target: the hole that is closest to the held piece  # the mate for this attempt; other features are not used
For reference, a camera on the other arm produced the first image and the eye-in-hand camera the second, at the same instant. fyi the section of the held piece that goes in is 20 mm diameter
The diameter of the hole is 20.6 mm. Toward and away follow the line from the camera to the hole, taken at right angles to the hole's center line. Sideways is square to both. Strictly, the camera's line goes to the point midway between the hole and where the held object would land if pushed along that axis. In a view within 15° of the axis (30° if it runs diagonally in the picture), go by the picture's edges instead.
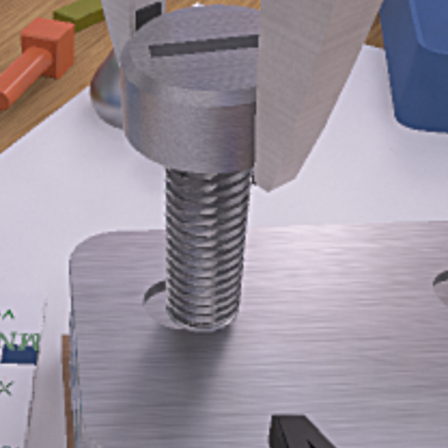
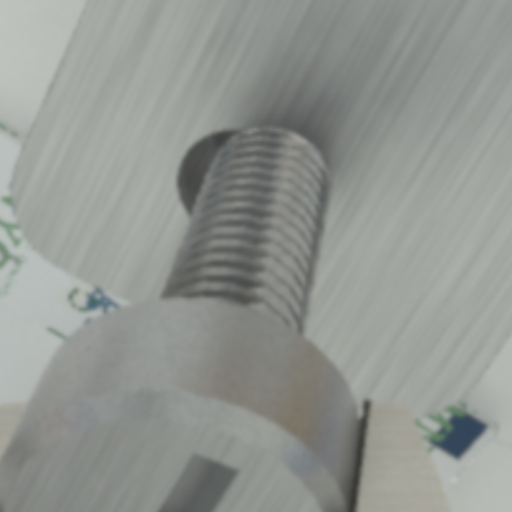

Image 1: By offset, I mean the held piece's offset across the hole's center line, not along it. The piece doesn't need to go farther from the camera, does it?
Yes, it does.
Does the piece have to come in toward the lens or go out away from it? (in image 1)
out
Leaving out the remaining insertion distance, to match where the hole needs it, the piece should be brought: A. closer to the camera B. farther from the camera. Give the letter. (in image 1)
B
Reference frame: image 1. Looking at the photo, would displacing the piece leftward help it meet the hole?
Yes
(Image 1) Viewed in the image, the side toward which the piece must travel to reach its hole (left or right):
Left
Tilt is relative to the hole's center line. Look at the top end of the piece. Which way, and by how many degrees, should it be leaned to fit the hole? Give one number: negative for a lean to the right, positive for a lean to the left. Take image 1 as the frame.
-4.0°
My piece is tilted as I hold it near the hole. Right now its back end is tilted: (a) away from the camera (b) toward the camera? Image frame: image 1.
b
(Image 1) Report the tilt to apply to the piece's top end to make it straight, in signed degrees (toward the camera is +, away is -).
-4.3°
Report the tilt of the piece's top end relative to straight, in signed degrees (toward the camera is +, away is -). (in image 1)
+4.3°
